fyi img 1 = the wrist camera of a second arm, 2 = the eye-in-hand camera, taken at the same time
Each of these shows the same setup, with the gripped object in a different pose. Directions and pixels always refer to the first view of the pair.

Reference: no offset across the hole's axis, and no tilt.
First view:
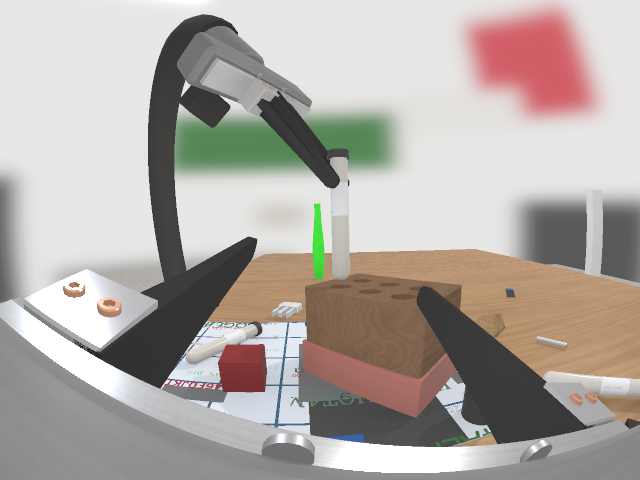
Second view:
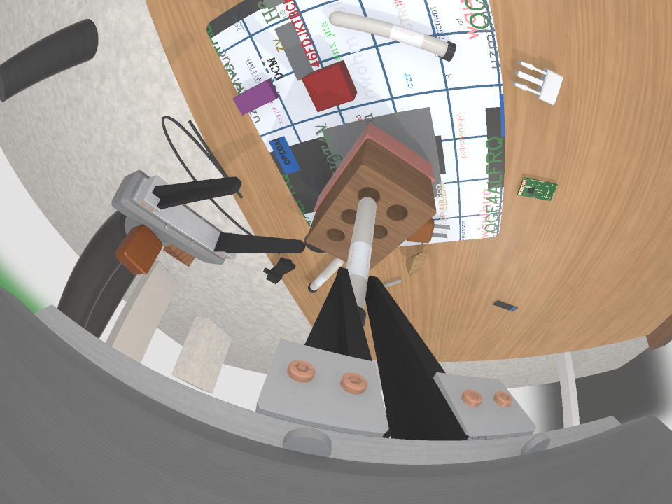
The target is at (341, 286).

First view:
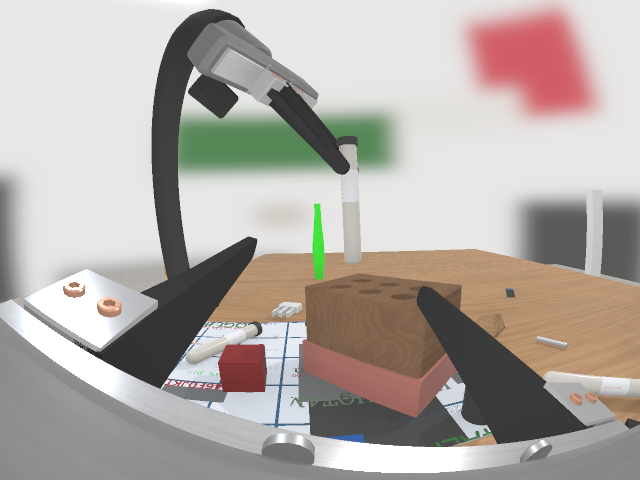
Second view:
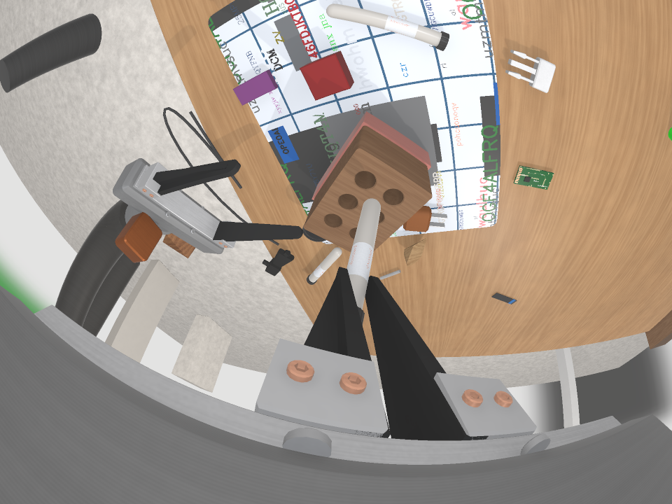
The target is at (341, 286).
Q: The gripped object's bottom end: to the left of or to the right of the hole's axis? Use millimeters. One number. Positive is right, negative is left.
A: +8.4
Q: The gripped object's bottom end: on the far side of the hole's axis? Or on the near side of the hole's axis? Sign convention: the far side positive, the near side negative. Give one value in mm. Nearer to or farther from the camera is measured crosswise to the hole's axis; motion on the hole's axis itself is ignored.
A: +5.6
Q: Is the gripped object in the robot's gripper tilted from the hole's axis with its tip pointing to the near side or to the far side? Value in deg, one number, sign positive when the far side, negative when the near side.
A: +3
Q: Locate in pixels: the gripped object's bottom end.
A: (353, 264)
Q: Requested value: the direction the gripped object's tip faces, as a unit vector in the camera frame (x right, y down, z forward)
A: [0.05, 0.99, 0.11]

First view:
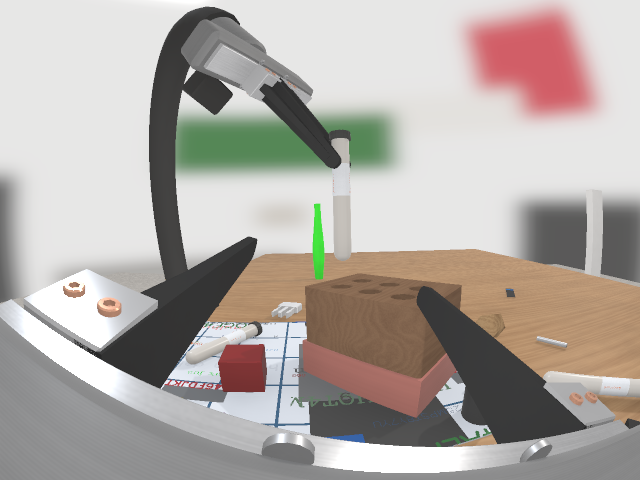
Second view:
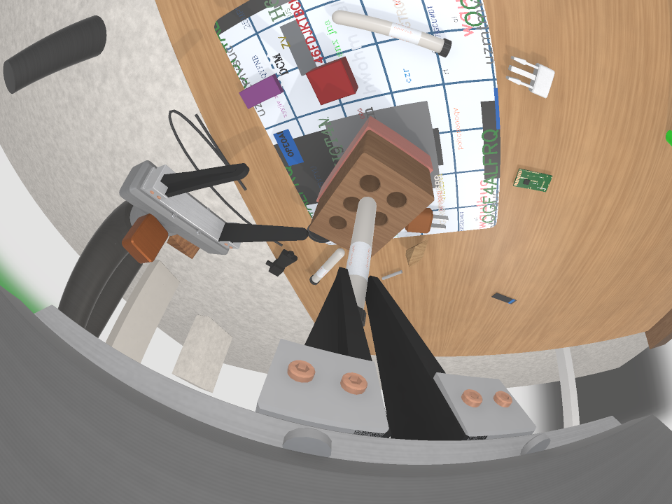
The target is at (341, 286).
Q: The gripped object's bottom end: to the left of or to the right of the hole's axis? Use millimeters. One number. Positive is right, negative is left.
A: +1.2
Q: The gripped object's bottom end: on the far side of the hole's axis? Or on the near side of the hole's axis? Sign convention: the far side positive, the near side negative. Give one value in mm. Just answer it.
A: +0.3
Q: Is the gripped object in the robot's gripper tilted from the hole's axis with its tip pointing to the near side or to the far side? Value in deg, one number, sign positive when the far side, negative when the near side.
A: 0
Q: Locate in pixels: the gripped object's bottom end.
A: (342, 260)
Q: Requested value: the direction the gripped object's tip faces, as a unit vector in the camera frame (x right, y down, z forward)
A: [0.02, 1.00, 0.06]
